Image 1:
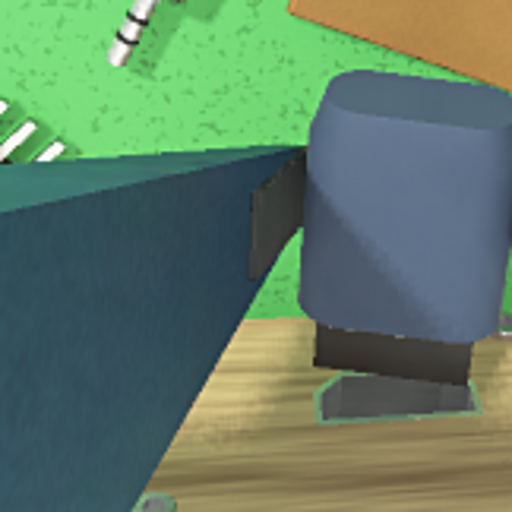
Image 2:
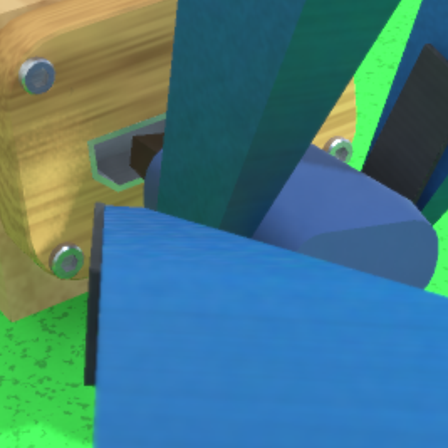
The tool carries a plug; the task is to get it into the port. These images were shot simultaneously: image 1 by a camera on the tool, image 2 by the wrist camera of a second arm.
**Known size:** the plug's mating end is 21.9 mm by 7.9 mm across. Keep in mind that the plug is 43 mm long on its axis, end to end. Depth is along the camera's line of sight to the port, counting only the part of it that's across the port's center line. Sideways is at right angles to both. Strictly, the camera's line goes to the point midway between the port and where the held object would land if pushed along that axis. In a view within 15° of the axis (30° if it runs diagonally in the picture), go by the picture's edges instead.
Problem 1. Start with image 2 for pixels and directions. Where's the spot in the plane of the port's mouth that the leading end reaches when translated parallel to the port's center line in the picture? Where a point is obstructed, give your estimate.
[164, 136]
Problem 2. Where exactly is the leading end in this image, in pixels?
[190, 153]
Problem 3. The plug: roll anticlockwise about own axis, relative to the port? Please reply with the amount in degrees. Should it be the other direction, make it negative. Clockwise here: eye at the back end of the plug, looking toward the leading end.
-14
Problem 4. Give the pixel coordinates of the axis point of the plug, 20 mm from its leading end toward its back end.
[264, 202]
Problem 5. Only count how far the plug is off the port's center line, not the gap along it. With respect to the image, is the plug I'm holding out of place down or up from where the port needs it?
up
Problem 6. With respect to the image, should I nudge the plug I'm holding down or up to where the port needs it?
down
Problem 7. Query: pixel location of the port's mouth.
[158, 146]
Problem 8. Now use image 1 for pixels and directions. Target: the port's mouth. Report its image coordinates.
[396, 394]
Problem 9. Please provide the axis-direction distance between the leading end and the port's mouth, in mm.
7.9
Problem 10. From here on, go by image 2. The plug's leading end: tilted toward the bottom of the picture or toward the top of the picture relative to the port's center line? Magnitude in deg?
0°
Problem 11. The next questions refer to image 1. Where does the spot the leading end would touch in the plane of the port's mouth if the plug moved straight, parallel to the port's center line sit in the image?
[389, 401]
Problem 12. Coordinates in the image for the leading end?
[393, 358]
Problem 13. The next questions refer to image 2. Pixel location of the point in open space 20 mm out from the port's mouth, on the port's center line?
[228, 192]
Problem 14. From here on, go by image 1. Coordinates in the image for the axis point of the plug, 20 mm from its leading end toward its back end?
[406, 243]
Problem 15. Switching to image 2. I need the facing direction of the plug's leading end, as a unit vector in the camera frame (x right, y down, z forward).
[-0.45, -0.25, 0.86]
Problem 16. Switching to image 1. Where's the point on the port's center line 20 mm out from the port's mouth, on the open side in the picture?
[408, 284]
